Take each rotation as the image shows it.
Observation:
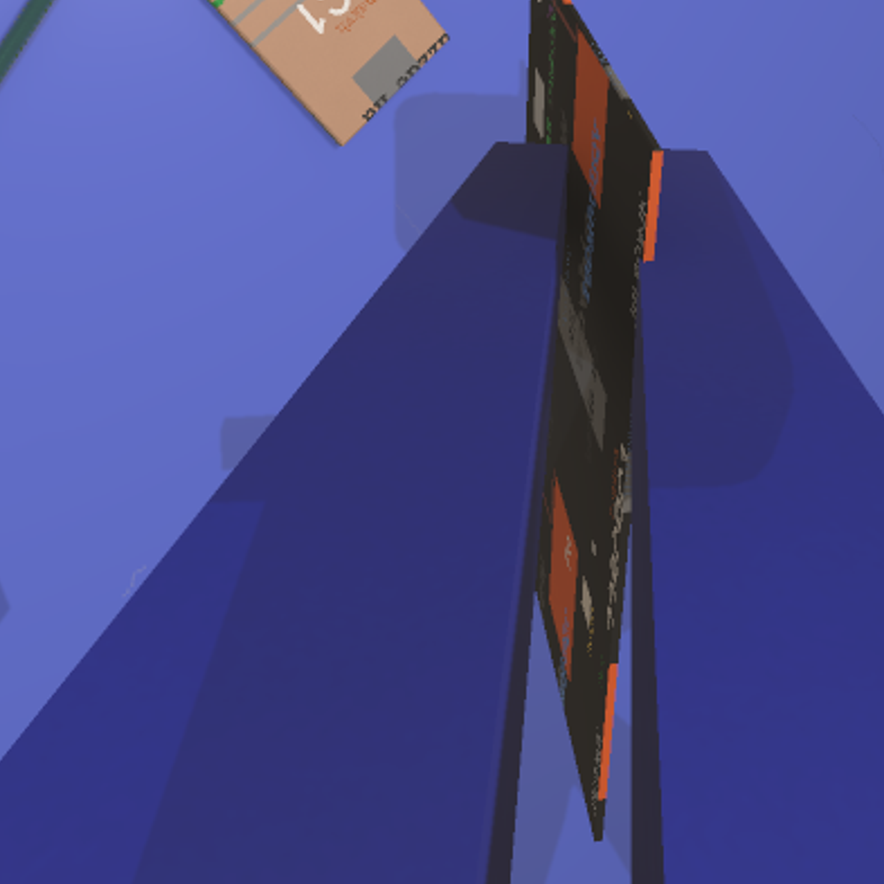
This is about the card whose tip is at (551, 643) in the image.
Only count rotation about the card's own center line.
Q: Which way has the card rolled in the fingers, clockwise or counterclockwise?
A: Counterclockwise
